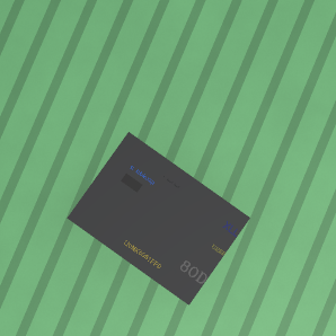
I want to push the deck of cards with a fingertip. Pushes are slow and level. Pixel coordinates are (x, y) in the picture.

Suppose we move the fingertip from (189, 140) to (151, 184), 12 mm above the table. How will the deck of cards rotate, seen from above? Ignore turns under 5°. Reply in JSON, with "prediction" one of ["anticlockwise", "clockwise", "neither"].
{"prediction": "anticlockwise"}
